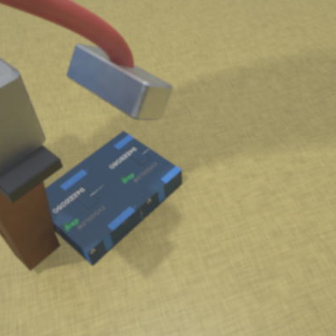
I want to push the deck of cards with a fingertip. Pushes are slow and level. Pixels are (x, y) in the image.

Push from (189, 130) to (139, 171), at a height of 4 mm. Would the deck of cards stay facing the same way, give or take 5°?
Yes.
